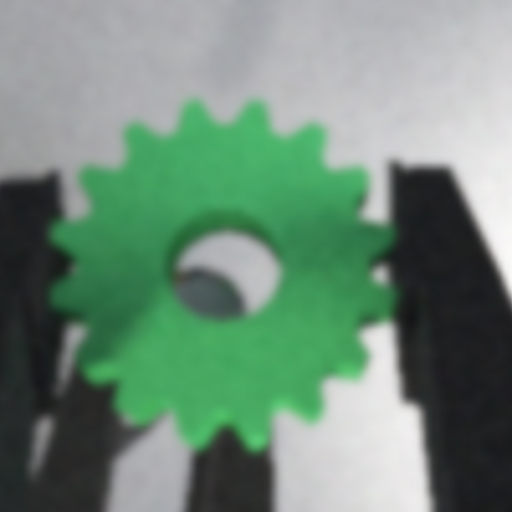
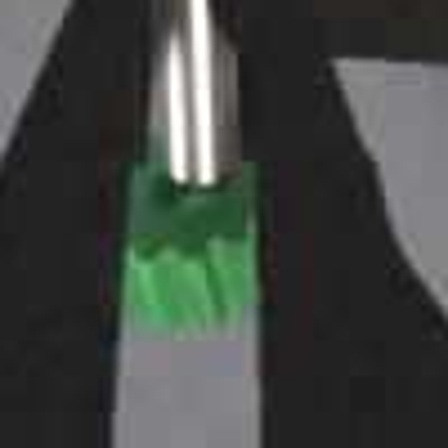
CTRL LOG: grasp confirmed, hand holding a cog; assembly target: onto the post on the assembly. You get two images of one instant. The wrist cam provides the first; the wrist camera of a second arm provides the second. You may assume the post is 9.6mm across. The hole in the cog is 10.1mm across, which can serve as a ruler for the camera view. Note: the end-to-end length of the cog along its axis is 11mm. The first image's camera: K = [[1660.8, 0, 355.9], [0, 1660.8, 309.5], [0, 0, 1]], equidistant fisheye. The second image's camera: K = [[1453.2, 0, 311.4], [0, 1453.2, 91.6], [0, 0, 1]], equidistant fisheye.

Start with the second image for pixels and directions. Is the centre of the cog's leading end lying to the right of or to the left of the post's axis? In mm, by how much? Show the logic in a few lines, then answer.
Leading end at (189, 184), post at (202, 169)
Gap along the axis ≈ 3.7 mm
Pushed straight on, it lands at (188, 158)
Its miss has a component of 13.0 px to the left
Scale that way ≈ 8.45 px/mm
Offset = 13.0 / 8.45 = 1.5 mm
Answer: Left, 1.5 mm
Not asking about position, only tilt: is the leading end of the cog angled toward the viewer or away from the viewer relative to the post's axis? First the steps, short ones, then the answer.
Leading end at (189, 184)
10 mm back along its center line: (208, 250)
If it were straight, that would be at (193, 250)
The difference has a component of 2.2 px toward the viewer
At about 4.92 px/mm, that's 2.2 / 4.92 = 0.4 mm
Its tail end leans asin(0.4 / 10) = 2° that way, so its leading end points away from the viewer
Answer: Away
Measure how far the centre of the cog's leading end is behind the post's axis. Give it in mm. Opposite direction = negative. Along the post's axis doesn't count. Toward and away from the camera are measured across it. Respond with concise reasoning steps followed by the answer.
The second image: leading end at (189, 184), post at (202, 169)
The first image: leading end at (227, 286), post at (201, 313)
Let g be the gap along the axis, d the offset away from the second image's camera, and s the offset to the right in the second image
s ≈ -1.5 mm
In the second image it looks 1.8 mm out along the axis: 0.82 g - 0.57 d = 1.8
In the first image it looks 3.5 mm out along the axis: 0.21 g + 0.86 d - 0.46 s = 3.5
Solving: g = 3.8 mm, d = 2.3 mm
Answer: +2.3
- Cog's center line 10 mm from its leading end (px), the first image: (222, 266)
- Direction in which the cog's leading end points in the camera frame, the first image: [-0.03, 0.16, 0.99]
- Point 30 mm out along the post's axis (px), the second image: (210, 359)
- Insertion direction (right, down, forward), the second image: [0.01, -0.85, -0.52]
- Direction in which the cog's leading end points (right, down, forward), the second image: [-0.19, -0.85, -0.49]
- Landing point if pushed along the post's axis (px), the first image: (221, 293)
